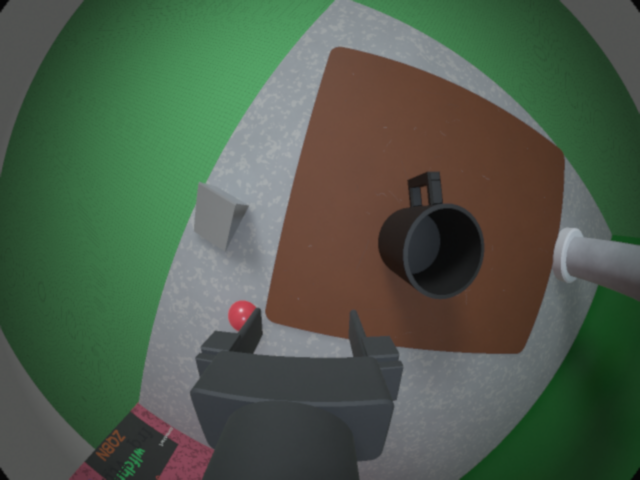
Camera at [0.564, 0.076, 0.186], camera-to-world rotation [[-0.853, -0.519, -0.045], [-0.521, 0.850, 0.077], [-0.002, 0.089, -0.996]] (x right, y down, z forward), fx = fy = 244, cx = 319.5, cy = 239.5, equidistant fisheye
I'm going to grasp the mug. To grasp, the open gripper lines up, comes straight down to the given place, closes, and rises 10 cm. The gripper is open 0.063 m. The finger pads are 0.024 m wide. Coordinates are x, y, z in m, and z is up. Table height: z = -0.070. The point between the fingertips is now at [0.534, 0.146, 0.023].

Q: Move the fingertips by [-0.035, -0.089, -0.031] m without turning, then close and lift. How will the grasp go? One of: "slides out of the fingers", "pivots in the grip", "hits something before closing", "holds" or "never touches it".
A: holds

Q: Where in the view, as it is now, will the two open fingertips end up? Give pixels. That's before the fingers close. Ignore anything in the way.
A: [362, 239] and [433, 240]

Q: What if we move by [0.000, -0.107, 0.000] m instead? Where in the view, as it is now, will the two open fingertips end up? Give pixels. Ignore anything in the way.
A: [340, 194] and [427, 198]

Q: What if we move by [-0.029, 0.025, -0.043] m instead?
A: [287, 338] and [354, 338]

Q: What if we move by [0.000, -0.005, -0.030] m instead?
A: [273, 303] and [348, 304]

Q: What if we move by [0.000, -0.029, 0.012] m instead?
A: [278, 296] and [374, 297]
